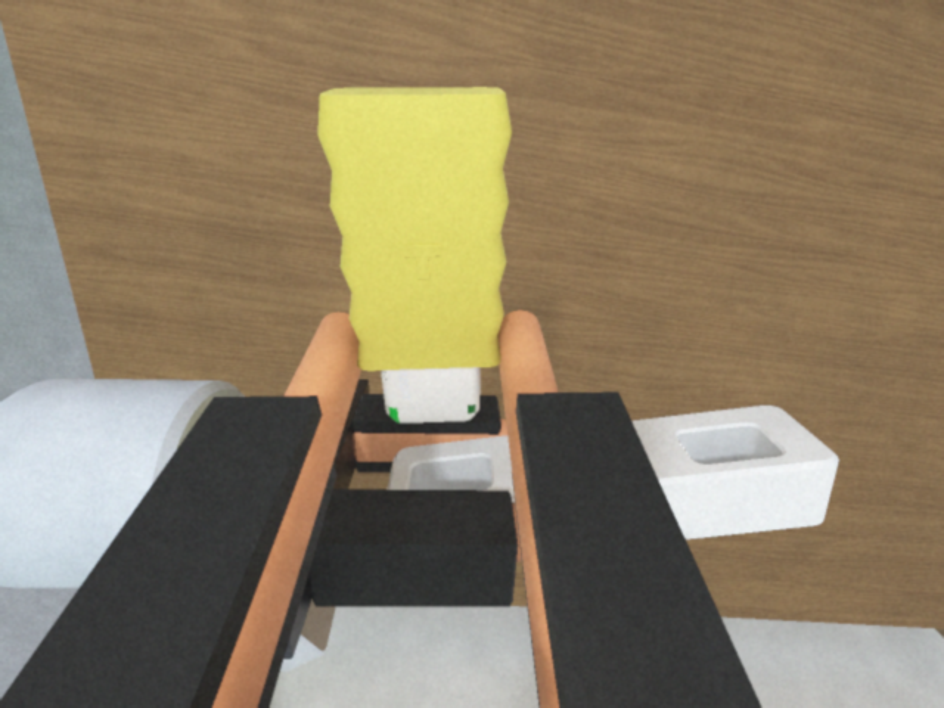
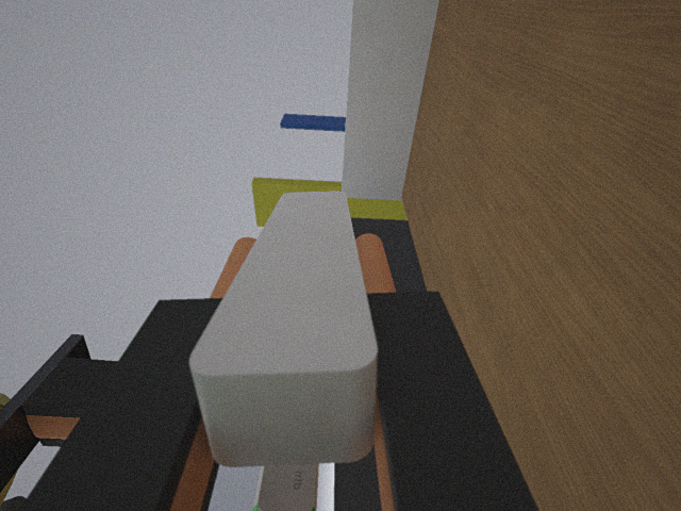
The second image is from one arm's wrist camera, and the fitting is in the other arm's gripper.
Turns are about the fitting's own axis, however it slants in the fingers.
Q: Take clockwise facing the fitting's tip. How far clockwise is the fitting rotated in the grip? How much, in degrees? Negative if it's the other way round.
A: 2
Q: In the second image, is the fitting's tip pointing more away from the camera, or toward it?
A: Toward
